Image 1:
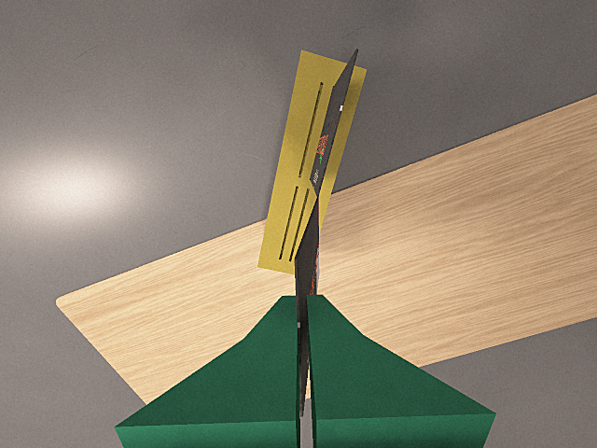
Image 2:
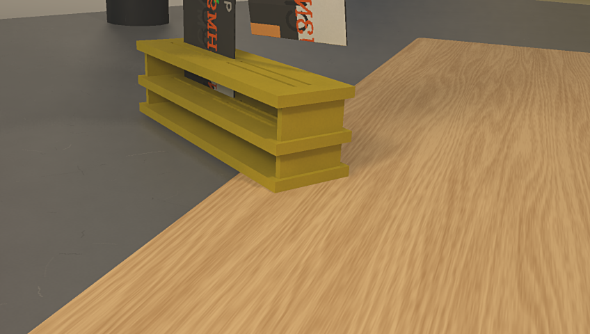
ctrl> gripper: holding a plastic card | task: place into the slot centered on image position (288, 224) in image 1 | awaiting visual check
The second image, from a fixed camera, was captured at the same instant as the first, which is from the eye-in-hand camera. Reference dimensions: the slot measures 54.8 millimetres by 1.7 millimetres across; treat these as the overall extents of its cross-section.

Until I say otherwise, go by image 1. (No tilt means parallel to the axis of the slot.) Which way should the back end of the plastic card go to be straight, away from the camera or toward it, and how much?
Away from the camera, 2 degrees.
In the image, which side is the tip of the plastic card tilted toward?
Right
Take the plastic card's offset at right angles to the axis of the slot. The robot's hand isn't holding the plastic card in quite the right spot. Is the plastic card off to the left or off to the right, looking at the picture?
It's off to the right.
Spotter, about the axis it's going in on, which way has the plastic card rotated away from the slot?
Counterclockwise
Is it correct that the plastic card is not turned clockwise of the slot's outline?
Yes
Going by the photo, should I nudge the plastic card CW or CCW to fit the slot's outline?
Nudge it 15° CW.
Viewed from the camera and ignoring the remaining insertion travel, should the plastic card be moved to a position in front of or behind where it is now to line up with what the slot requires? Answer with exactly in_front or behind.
in_front
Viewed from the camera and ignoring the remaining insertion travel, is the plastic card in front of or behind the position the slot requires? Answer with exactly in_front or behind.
behind
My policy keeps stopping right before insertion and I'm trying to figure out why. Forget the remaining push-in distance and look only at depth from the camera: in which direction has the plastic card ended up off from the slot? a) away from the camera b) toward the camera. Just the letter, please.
a
